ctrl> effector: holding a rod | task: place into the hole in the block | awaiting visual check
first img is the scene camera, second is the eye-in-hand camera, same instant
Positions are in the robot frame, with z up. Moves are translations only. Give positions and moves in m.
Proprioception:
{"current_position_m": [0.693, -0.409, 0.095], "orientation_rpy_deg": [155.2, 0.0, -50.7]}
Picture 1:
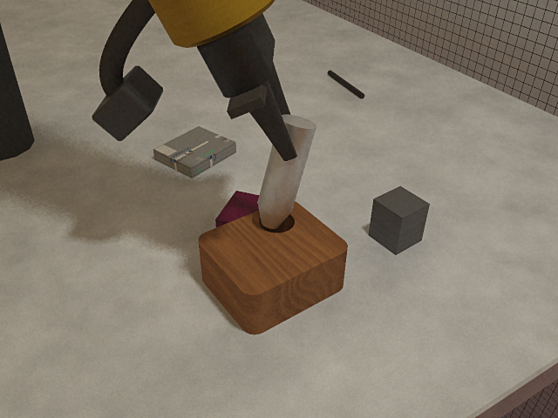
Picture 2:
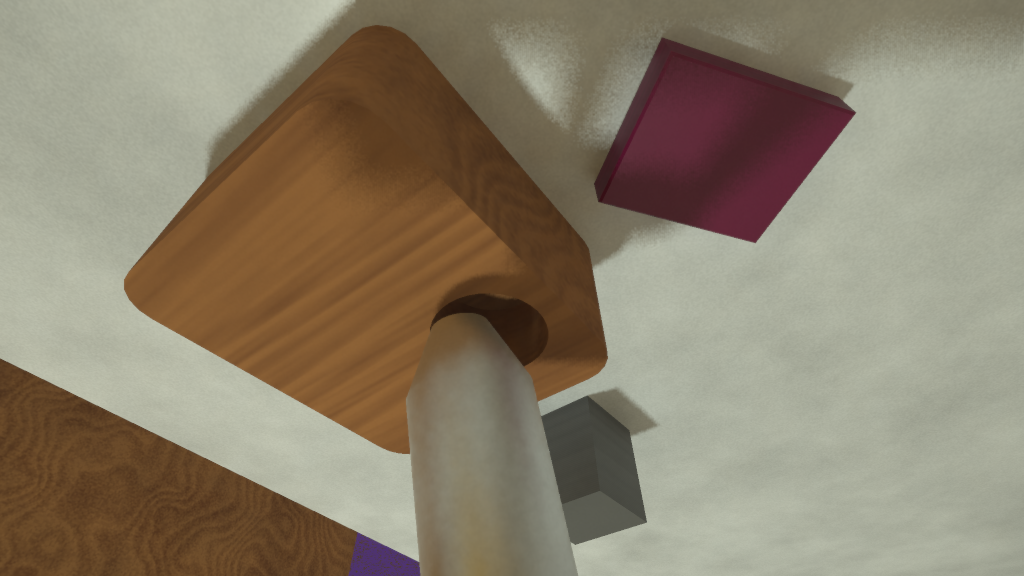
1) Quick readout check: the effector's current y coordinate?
-0.409 m
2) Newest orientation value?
[155.2, 0.0, -50.7]
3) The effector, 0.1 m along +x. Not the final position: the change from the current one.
[0.100, 0.000, 0.000]
